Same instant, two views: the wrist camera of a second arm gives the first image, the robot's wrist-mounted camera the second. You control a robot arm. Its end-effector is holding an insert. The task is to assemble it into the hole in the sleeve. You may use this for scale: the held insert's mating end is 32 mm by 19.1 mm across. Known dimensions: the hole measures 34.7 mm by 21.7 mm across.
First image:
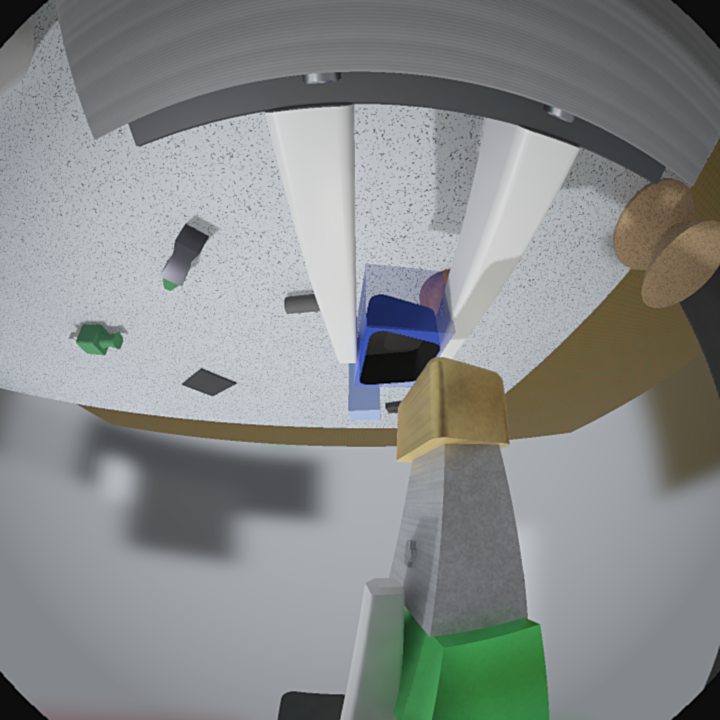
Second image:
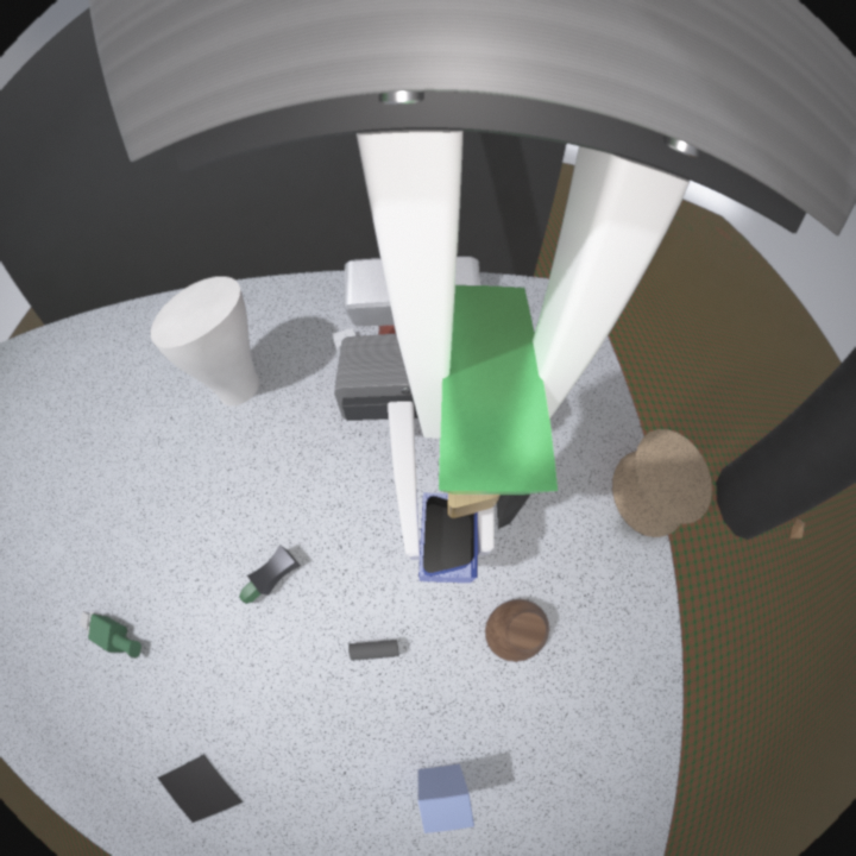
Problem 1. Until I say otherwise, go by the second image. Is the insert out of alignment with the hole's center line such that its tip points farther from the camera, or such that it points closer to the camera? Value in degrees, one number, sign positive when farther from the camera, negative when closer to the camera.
3

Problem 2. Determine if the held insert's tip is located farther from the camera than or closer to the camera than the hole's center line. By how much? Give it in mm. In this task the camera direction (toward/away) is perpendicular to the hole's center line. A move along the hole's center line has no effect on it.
19.8 mm farther
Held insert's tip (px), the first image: (448, 388)
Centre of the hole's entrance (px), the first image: (398, 363)
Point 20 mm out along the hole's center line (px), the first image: (401, 425)
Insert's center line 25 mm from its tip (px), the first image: (450, 494)
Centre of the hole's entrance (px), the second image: (449, 533)
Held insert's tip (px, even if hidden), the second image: (472, 480)
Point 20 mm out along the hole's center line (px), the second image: (453, 521)
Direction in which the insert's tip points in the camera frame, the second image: [0.05, 0.48, 0.87]
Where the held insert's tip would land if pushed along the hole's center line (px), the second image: (467, 494)
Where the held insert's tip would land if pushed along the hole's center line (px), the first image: (440, 332)

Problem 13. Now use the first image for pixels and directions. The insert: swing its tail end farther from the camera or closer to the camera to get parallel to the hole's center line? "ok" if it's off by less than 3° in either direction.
ok

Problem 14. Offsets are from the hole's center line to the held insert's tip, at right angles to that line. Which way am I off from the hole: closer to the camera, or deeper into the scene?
Closer to the camera.
